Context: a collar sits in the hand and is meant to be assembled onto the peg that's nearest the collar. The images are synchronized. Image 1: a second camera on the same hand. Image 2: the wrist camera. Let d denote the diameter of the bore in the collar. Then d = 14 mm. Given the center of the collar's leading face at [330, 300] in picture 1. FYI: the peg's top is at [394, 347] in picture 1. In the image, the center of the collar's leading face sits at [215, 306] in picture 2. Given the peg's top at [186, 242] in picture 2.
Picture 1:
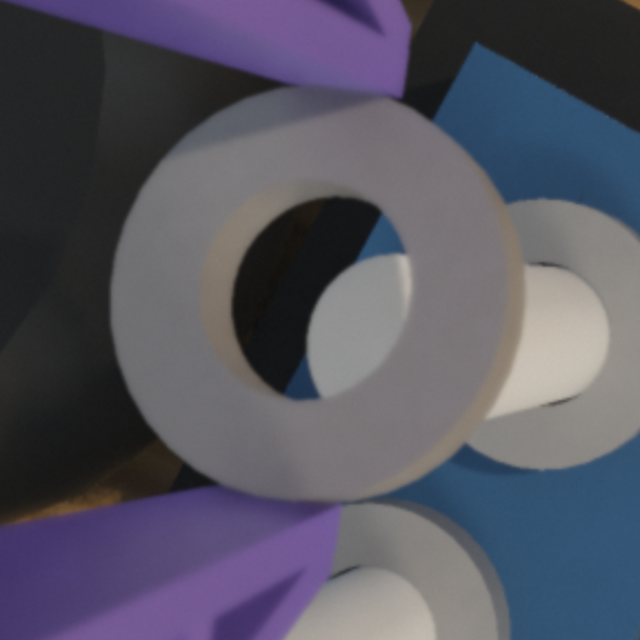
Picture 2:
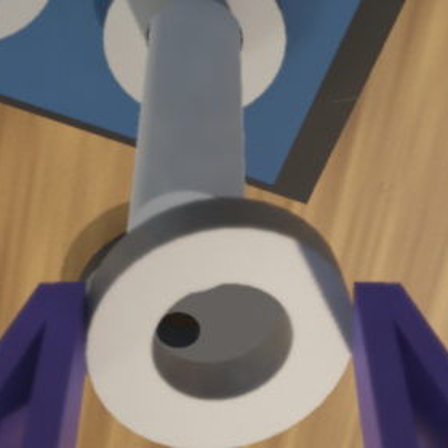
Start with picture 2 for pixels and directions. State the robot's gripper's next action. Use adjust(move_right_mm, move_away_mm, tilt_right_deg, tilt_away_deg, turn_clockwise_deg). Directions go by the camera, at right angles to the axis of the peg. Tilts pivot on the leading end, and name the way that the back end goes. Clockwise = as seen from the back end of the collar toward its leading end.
adjust(-3.2, 1.2, -8, 0, 0)

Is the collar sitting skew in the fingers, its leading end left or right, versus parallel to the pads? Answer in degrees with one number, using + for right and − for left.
-8

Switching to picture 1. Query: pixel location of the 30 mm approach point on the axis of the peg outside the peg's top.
[226, 361]

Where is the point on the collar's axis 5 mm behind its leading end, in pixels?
[305, 290]

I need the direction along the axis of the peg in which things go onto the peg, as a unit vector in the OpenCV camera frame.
[0.27, -0.01, 0.96]

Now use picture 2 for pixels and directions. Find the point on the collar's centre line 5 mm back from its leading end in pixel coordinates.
[222, 341]

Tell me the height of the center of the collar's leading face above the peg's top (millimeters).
12

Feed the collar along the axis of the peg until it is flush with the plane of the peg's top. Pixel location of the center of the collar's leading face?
[215, 234]

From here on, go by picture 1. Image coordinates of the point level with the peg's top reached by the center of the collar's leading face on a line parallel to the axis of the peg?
[386, 300]

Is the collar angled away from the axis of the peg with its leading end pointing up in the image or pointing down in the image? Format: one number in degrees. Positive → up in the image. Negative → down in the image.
-8

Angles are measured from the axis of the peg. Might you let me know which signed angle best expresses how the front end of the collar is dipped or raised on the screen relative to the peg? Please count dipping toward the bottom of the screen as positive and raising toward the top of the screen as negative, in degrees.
+8°

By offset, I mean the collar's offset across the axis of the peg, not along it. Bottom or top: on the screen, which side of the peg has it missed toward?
top

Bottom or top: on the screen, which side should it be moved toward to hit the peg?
bottom
